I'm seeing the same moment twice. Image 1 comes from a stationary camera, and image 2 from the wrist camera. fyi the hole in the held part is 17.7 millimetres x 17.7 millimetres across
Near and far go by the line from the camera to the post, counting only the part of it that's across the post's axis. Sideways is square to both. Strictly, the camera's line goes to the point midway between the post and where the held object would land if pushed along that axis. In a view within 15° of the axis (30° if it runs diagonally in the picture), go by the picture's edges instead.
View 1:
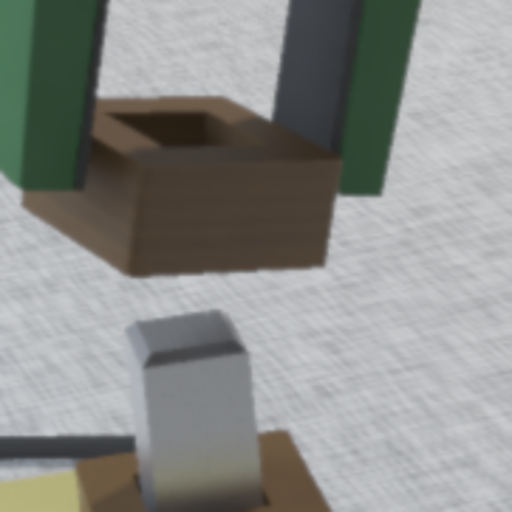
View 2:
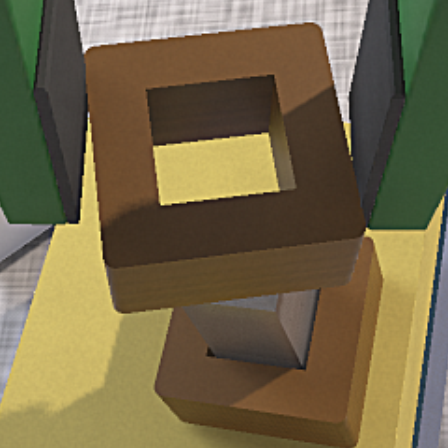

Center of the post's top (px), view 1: (184, 330)
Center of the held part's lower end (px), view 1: (170, 236)
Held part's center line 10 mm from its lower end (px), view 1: (180, 171)
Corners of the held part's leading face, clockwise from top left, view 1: (15, 205), (208, 198), (330, 269), (128, 279)
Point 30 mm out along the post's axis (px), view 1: (165, 137)
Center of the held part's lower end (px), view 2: (218, 192)
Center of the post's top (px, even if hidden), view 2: (233, 253)
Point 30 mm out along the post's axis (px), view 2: (184, 160)
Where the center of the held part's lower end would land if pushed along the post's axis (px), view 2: (237, 231)
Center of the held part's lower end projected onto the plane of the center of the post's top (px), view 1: (179, 321)
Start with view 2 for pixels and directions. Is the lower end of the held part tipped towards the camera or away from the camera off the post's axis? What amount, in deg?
7 deg away
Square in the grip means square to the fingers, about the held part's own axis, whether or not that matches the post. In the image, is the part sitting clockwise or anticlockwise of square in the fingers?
anticlockwise
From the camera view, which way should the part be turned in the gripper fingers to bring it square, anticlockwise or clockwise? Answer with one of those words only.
clockwise
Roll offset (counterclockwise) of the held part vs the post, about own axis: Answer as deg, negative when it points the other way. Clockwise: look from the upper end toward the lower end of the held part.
20
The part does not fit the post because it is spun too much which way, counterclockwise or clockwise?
counterclockwise
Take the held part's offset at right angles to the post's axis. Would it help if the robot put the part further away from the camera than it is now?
No
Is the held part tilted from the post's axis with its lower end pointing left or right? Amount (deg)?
12 deg left
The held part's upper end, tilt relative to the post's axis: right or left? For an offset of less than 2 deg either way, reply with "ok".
Right
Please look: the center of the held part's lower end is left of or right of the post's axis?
Right
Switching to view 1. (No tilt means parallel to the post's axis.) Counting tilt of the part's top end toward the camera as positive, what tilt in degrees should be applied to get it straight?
3°
